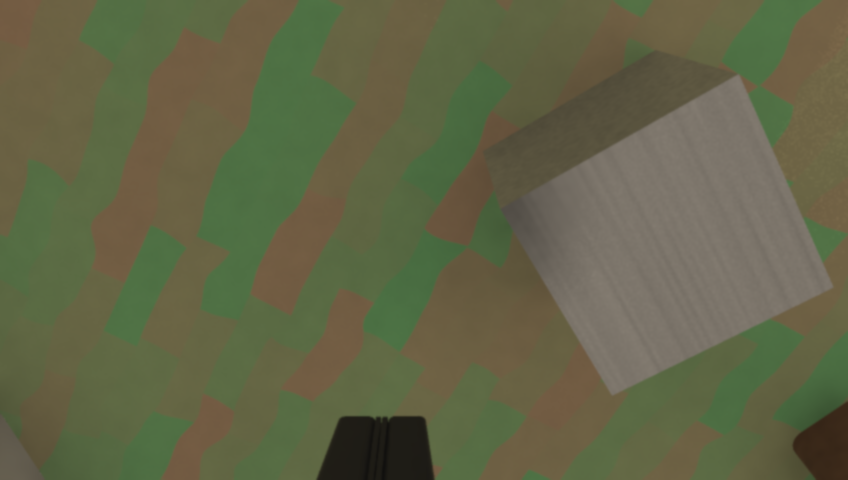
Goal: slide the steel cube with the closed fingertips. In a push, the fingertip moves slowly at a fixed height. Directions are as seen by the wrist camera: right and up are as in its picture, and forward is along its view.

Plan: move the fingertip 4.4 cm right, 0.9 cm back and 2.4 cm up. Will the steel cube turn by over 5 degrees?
Yes

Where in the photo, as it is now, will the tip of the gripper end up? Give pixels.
[638, 327]

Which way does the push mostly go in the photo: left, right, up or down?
right

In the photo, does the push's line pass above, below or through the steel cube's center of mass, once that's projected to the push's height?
Below it
